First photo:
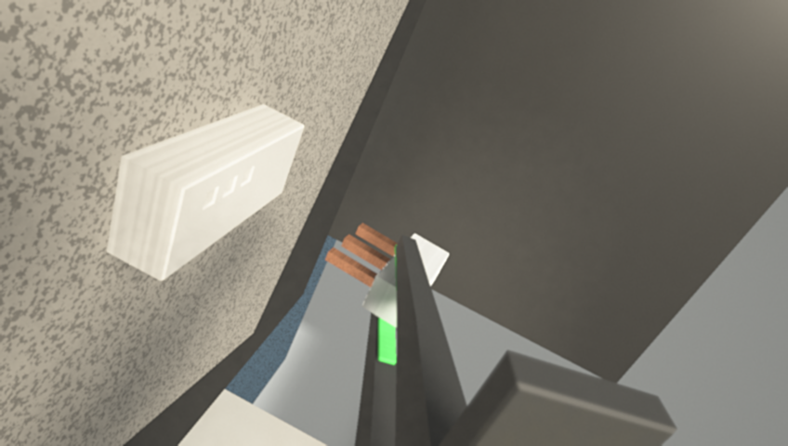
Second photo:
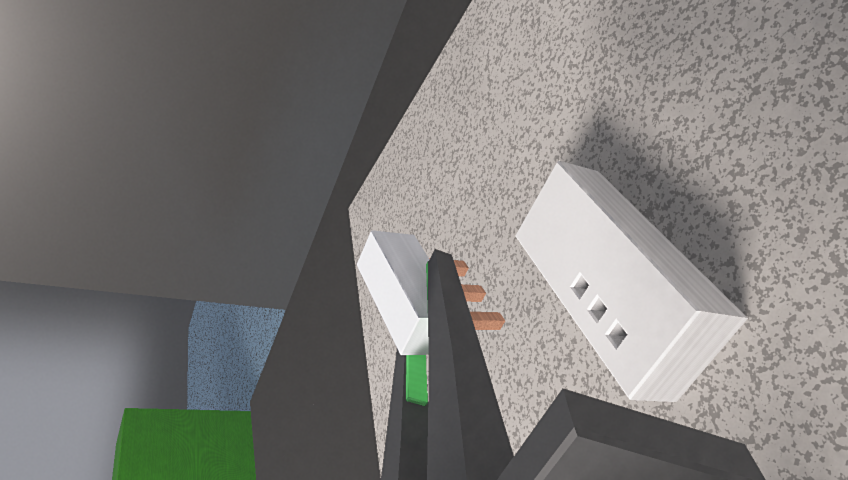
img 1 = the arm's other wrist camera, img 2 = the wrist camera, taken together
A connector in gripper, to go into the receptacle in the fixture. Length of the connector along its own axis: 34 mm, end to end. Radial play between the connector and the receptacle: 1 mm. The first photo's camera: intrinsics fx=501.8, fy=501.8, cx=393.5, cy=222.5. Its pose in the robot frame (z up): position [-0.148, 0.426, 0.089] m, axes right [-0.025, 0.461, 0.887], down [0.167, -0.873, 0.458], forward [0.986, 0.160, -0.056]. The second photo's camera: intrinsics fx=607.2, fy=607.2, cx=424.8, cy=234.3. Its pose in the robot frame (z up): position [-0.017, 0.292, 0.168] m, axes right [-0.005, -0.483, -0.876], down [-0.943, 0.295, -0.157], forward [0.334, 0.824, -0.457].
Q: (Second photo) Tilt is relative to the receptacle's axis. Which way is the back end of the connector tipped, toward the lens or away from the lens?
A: Toward the lens
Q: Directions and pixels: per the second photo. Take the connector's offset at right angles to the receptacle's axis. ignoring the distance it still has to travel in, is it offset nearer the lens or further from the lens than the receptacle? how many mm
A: further from the lens, 2.1 mm
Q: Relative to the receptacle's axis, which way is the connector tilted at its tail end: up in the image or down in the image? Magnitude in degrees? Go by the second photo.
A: 4° down
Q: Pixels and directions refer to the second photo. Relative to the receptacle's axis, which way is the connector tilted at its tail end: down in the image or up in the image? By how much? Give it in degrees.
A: 4° down
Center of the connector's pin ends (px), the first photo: (345, 240)
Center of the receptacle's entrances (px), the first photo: (230, 186)
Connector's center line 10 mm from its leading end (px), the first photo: (369, 254)
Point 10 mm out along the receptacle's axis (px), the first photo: (254, 199)
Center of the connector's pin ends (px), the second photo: (481, 293)
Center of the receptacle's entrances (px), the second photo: (597, 308)
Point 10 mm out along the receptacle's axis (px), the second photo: (574, 305)
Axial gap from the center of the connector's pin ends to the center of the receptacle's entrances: 4.52 cm
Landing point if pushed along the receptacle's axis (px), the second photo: (592, 308)
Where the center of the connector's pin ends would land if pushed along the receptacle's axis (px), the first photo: (233, 182)
